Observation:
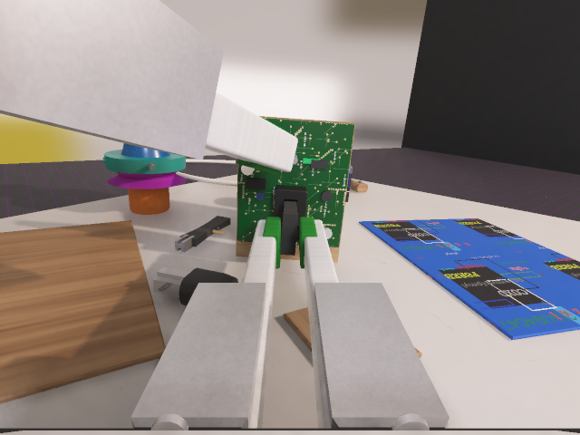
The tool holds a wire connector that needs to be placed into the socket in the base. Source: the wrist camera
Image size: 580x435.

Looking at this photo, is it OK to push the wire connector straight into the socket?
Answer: Yes. It's lined up and straight, so guide it straight in.
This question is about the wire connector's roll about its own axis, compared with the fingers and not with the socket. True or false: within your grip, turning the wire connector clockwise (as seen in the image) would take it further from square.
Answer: True
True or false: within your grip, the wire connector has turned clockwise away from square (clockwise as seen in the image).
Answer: True
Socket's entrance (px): (289, 216)
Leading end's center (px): (289, 218)
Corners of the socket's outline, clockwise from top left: (283, 198), (297, 199), (294, 234), (281, 233)
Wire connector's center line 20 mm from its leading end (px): (289, 232)
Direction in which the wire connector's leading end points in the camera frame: [0.00, -0.32, 0.95]
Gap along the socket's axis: 2 mm
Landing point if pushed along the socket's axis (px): (289, 216)
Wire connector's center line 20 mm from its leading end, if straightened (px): (289, 232)
